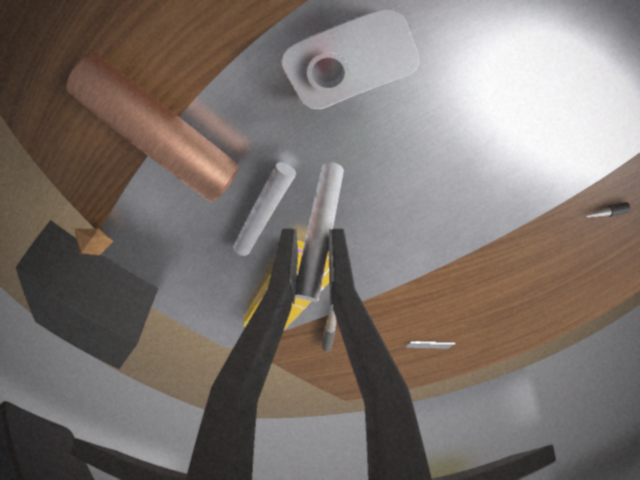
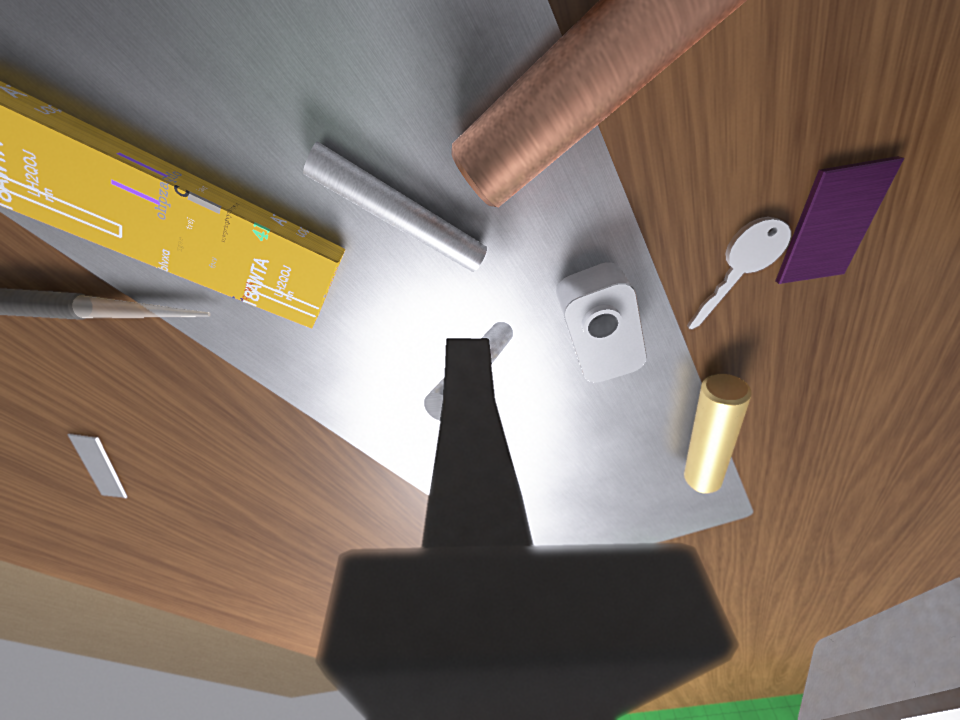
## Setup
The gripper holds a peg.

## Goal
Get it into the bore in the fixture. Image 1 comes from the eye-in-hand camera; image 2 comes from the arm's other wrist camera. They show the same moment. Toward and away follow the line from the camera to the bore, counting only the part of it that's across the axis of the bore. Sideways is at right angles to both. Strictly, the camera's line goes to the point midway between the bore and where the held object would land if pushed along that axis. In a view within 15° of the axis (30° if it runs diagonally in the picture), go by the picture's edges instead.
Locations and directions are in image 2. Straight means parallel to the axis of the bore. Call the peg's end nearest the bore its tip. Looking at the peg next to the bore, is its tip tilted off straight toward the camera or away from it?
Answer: Its tip is tilted off away from the camera.

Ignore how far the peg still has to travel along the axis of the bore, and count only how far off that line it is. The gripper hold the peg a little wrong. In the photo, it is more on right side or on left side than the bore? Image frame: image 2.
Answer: Left side

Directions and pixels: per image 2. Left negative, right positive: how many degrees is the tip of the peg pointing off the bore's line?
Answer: 17.8°
